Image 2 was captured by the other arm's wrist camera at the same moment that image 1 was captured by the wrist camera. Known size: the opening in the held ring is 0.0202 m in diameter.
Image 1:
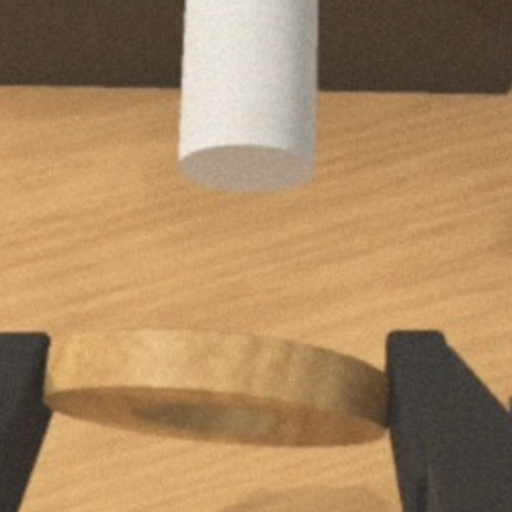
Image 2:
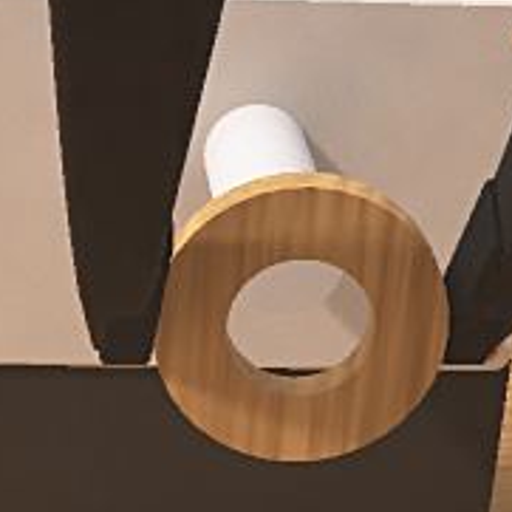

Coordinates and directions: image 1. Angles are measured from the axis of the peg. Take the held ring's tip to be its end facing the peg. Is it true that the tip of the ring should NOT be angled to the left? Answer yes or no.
no

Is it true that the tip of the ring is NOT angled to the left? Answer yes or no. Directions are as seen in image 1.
yes

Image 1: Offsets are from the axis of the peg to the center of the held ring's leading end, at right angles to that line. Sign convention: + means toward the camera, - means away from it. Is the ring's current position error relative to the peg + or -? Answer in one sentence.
The error is +.

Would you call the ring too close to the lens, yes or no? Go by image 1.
Yes

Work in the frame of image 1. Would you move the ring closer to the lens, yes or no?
No

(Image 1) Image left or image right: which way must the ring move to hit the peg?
Image right

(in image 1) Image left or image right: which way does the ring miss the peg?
Image left

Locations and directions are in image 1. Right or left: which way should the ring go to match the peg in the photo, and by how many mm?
Right, 2.4 mm
